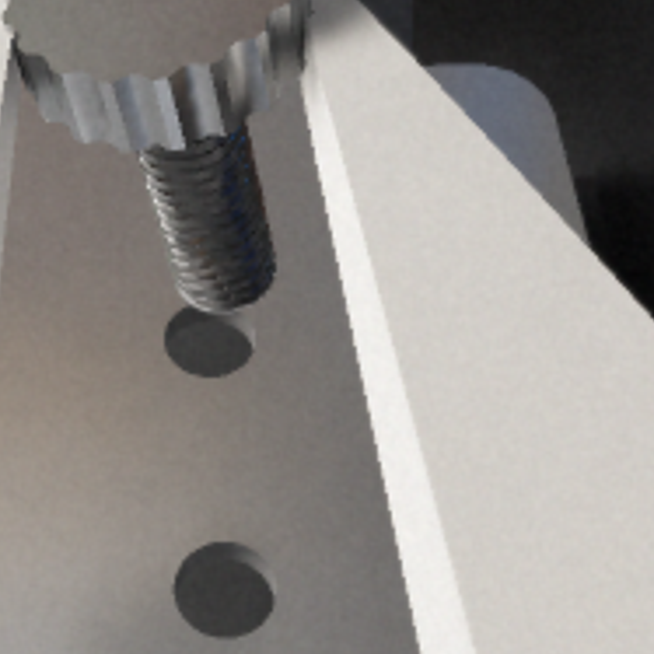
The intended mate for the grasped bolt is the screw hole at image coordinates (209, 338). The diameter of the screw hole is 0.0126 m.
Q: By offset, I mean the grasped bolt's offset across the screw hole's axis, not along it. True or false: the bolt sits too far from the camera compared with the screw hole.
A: False
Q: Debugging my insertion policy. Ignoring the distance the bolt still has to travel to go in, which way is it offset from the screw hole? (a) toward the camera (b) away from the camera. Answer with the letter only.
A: a
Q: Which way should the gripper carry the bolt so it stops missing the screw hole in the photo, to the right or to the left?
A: It should carry it to the left.
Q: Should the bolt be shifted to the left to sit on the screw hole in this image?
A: Yes
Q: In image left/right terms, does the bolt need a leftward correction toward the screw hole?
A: Yes
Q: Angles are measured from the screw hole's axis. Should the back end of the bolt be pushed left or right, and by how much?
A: Right, 10°
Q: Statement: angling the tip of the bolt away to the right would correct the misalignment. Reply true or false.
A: false
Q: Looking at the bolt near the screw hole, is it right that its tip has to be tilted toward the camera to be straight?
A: No
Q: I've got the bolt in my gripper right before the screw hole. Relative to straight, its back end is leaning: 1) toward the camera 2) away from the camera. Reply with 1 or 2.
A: 2
